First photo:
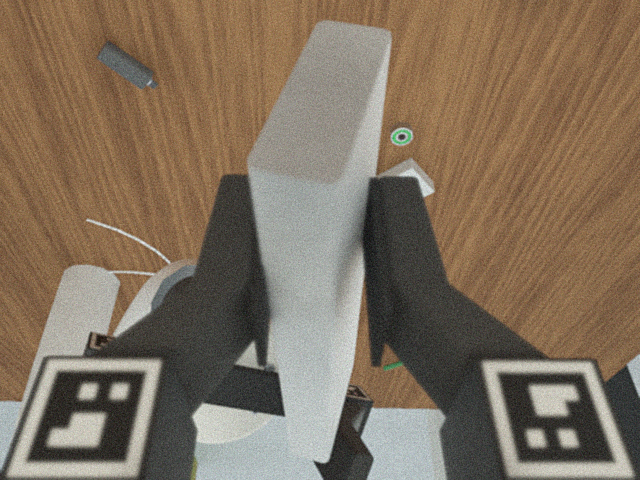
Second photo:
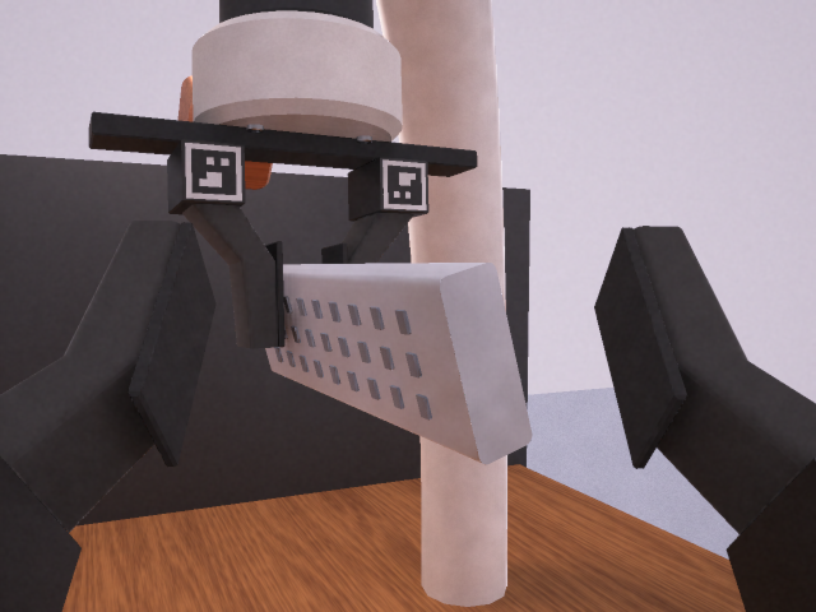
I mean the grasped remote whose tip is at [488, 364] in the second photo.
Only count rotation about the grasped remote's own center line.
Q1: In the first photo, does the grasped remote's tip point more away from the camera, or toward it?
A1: away
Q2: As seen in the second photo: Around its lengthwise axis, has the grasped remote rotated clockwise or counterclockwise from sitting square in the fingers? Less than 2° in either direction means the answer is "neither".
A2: counterclockwise
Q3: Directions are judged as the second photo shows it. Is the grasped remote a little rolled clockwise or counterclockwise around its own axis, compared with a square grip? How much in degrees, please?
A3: counterclockwise, 16°
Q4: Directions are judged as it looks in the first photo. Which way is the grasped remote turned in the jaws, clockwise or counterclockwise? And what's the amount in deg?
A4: clockwise, 16°
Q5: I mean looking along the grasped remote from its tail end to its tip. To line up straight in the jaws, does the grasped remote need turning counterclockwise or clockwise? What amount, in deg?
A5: counterclockwise, 16°
